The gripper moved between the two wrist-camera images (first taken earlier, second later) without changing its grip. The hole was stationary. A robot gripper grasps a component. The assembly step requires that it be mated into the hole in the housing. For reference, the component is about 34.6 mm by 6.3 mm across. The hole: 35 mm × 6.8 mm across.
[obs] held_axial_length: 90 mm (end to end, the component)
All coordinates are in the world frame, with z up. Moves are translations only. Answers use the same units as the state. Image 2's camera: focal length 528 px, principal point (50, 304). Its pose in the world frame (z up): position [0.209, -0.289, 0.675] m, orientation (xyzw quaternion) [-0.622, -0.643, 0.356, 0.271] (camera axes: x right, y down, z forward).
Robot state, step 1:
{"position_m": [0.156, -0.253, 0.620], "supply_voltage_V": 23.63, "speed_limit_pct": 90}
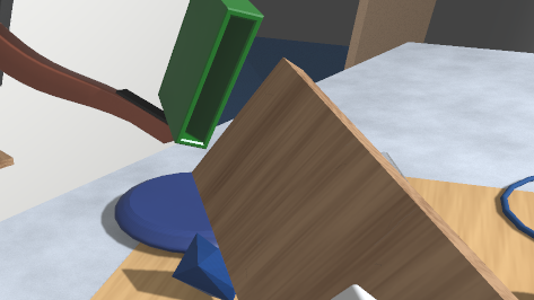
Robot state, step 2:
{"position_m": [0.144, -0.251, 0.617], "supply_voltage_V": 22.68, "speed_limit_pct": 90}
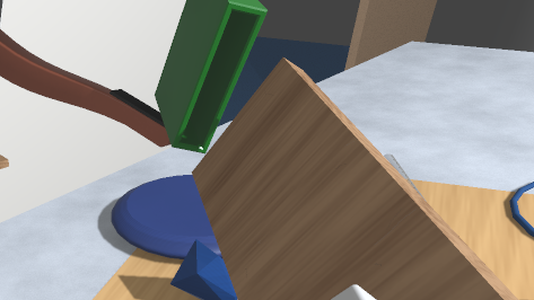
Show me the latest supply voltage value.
22.68 V

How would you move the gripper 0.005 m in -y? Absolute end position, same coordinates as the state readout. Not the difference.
[0.144, -0.256, 0.617]
